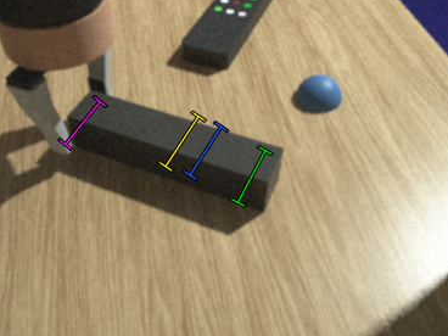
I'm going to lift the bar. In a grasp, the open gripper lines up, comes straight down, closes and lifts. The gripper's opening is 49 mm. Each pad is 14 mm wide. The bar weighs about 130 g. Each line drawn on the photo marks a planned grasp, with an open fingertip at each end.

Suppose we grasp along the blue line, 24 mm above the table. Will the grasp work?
Yes.
